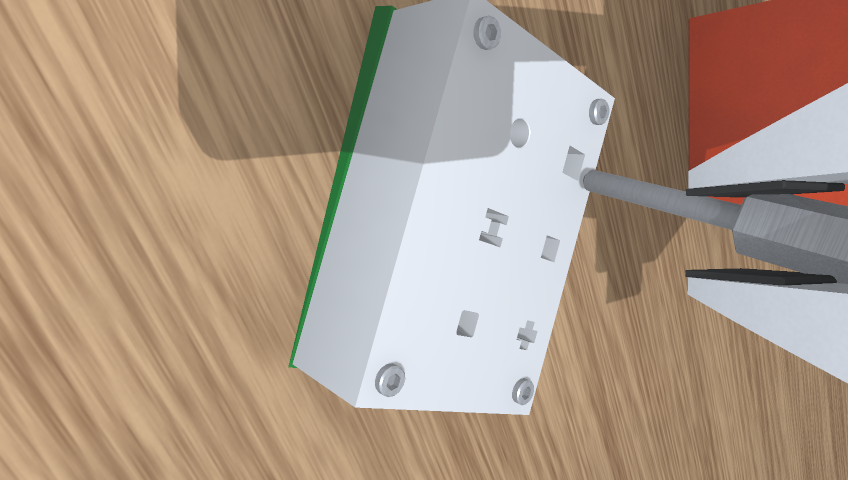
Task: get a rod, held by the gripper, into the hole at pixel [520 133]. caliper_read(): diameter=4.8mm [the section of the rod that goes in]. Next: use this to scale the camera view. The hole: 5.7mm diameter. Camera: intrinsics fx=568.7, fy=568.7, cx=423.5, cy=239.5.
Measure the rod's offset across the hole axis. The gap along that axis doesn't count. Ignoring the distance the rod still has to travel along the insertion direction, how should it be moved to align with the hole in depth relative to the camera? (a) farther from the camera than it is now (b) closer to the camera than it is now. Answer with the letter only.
b
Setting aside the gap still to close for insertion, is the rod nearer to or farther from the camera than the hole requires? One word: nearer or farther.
farther
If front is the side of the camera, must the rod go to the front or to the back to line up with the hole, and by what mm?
To the front, 21.8 mm.
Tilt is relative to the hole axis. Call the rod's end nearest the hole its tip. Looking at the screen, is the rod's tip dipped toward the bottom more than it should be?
No
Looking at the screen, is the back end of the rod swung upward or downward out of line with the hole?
downward
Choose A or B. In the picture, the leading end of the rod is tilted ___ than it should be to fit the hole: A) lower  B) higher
B
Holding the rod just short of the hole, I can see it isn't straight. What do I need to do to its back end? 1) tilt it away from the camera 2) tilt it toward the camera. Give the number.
1
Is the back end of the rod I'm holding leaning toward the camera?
Yes.
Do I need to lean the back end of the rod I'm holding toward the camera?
No.
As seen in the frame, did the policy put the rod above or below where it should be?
Below
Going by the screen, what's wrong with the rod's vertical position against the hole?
It's low
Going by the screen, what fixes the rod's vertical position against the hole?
Bring it higher
